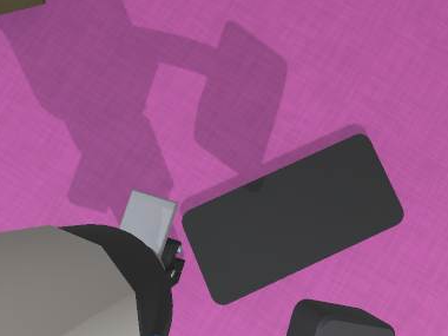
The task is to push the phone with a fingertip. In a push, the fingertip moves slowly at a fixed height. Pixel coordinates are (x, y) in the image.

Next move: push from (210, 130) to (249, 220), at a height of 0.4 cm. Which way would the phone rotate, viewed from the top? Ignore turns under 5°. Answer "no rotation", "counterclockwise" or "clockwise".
counterclockwise
